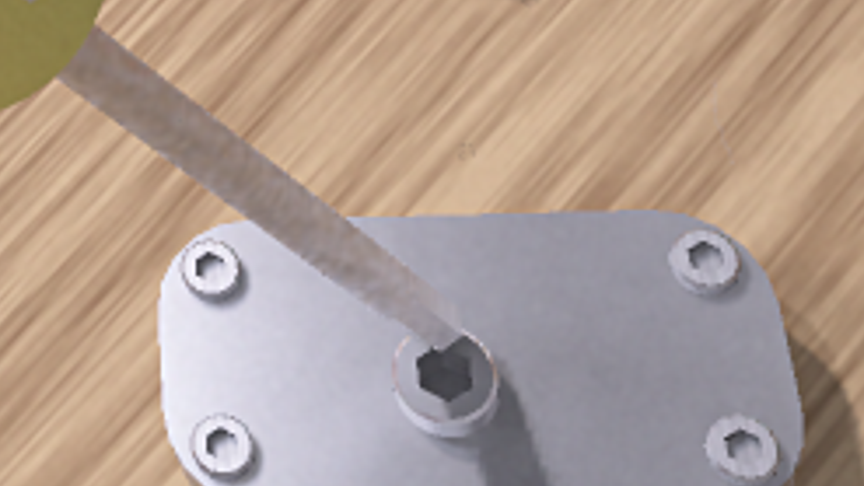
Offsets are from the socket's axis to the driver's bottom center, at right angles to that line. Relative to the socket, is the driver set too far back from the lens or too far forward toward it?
Too far back from the lens, 3.5 mm.
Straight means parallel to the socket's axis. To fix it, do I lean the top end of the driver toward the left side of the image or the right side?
Right side
